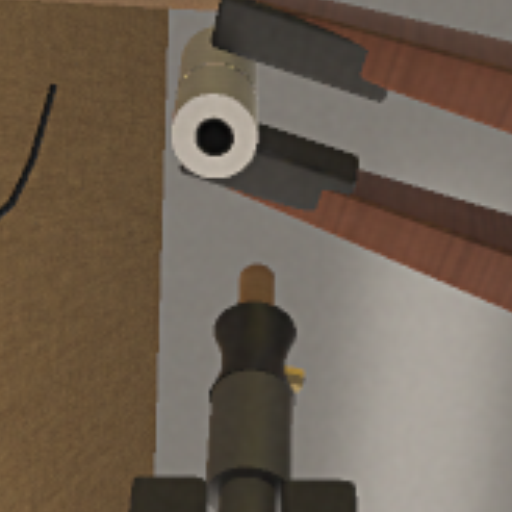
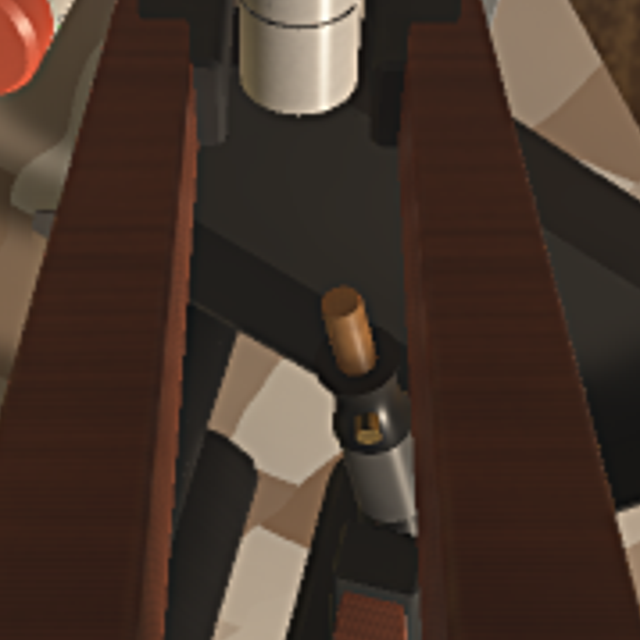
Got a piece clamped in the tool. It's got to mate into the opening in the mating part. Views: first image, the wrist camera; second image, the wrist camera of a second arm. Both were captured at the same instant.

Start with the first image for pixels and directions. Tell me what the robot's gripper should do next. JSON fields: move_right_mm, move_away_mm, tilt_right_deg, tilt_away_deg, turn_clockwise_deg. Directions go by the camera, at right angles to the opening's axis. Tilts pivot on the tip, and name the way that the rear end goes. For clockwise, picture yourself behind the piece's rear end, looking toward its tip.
{"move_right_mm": -5.7, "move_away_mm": -5.7, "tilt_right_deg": 1, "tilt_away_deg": -12, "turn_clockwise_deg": 0}
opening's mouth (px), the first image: [214, 137]
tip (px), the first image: [257, 277]
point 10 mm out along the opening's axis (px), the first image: [211, 172]
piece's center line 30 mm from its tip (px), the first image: [248, 484]
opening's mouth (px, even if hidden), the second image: [298, 74]
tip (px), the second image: [340, 301]
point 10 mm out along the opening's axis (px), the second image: [297, 152]
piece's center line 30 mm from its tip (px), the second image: [391, 480]
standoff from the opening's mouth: 23.6 mm
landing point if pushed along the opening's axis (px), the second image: [348, 127]
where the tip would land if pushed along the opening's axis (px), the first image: [258, 184]
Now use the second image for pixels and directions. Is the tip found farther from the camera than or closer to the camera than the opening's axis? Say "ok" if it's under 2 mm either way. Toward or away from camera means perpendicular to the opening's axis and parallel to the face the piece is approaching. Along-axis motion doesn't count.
closer
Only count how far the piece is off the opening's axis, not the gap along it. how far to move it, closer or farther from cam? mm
farther, 6.7 mm
